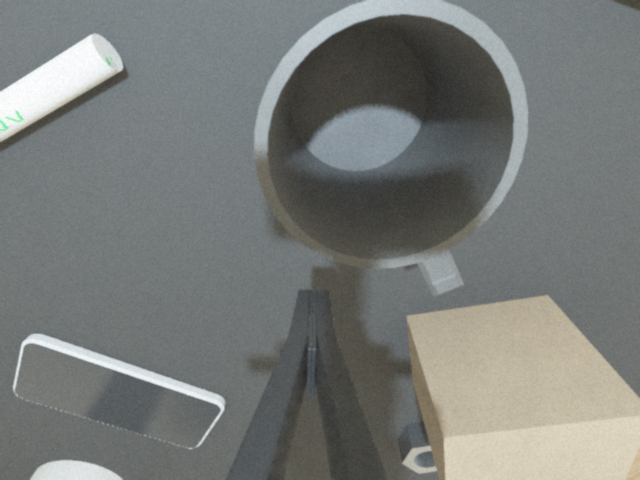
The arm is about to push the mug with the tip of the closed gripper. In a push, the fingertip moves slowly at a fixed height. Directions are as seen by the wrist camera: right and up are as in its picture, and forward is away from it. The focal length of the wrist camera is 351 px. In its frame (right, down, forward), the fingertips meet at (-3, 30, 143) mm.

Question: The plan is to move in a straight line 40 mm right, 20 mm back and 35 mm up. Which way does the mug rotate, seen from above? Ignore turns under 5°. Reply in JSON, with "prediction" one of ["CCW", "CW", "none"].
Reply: {"prediction": "CCW"}
